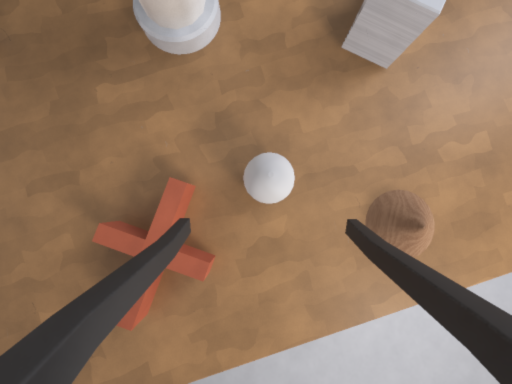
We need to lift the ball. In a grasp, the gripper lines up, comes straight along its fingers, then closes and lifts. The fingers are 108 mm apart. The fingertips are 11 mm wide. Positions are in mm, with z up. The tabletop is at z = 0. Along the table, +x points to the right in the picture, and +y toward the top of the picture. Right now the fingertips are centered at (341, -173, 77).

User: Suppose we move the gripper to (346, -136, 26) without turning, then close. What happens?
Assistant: It's held firmly, and lifts cleanly.

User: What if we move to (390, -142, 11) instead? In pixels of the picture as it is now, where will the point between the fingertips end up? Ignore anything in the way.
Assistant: (311, 189)

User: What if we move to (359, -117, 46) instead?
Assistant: (286, 157)
